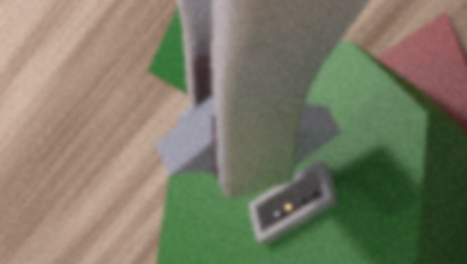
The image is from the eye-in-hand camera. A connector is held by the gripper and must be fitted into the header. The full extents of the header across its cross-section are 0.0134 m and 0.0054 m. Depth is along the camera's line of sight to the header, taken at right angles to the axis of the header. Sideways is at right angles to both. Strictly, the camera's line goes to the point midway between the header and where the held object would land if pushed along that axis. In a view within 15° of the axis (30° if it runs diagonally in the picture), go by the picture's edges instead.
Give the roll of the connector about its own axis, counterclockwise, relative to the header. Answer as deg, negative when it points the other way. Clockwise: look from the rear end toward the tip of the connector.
+3
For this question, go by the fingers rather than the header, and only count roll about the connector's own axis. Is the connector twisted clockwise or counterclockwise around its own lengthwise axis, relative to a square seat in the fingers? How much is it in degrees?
0 degrees
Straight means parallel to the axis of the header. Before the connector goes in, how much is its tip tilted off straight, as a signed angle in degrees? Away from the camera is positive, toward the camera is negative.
+12°
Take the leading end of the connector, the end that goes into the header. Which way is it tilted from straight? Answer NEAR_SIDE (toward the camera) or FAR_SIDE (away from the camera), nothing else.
FAR_SIDE
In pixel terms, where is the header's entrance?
(288, 200)
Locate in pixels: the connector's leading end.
(306, 141)
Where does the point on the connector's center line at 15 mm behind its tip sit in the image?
(251, 137)
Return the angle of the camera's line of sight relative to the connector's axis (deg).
34
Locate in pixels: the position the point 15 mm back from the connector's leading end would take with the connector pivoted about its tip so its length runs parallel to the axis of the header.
(247, 108)
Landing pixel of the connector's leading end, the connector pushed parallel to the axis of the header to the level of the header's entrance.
(319, 148)
